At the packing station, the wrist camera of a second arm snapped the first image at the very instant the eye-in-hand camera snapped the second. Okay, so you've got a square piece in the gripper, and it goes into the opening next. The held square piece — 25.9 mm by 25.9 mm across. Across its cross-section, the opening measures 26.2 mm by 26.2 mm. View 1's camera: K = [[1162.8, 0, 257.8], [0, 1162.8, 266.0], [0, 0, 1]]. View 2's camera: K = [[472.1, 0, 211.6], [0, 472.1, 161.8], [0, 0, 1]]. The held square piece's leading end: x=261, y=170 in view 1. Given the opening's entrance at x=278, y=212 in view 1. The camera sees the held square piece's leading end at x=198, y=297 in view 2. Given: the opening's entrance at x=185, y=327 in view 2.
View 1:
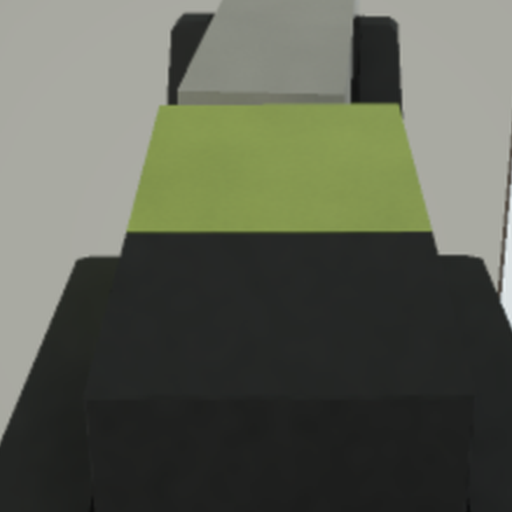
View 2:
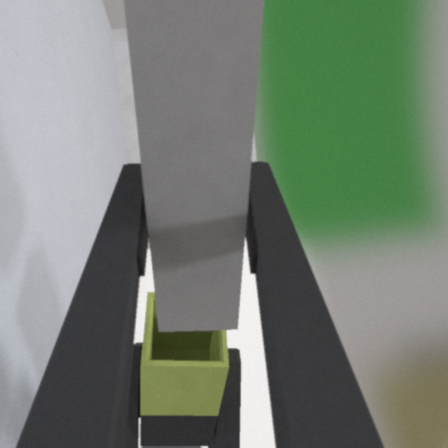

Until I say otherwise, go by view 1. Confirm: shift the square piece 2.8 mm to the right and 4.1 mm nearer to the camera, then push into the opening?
Not yet. Tilt the square piece's back end 5 degrees to the left, pivoting on its tip. Then make that move, and guide it straight in.
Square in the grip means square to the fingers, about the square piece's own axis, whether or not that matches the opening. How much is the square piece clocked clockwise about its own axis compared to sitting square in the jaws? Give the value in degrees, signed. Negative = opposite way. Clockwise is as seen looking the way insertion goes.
0
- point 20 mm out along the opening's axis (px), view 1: x=278, y=157
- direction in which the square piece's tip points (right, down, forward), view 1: [-0.10, 0.46, -0.88]
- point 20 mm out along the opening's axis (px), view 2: x=189, y=295
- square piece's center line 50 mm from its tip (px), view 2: x=196, y=189
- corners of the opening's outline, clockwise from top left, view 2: x=153, y=297, x=217, y=299, x=221, y=359, x=149, y=358
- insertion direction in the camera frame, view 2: [-0.10, 0.79, 0.61]
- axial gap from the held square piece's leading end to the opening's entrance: 24.4 mm
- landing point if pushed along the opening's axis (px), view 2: x=193, y=336
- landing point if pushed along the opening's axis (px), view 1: x=258, y=238
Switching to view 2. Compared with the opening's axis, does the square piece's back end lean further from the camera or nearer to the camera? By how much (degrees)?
nearer, 1 degree
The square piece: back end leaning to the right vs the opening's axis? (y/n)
no
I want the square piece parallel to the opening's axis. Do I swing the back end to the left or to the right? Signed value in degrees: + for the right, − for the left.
5
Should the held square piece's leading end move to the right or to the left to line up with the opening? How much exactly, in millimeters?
left, 3.2 mm
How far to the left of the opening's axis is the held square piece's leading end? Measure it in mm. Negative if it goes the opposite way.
-3.2
